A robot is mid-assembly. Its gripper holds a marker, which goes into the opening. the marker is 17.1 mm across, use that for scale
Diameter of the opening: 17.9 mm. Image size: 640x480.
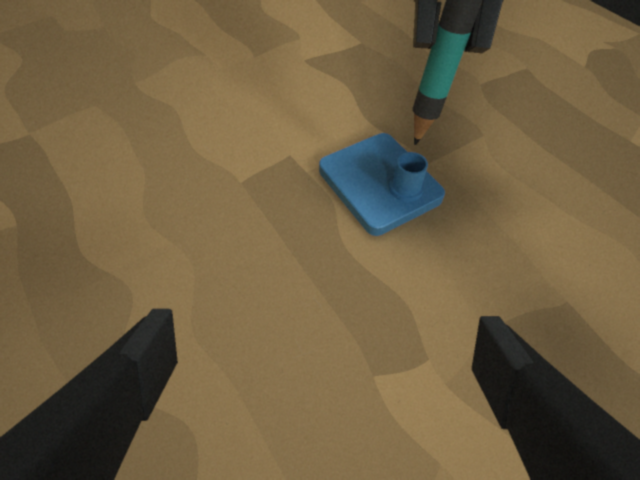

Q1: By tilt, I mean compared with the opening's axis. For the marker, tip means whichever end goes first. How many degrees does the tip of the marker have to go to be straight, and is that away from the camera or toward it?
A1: 8°, away from the camera

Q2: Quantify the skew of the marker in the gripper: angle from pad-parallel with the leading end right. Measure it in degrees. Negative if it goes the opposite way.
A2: -5

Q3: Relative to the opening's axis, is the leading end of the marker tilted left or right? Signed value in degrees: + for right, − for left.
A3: -4

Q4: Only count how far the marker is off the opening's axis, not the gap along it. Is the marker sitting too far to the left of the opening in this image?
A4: Yes

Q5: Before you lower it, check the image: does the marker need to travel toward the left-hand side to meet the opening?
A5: No

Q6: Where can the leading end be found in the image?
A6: [415, 144]

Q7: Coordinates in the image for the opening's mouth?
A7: [412, 162]

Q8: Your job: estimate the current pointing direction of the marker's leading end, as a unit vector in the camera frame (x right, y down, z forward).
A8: [-0.11, 0.65, 0.75]

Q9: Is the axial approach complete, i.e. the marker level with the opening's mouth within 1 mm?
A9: no

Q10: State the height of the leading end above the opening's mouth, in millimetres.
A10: 16.5 mm

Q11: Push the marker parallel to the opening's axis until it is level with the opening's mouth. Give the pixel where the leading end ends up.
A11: [410, 162]
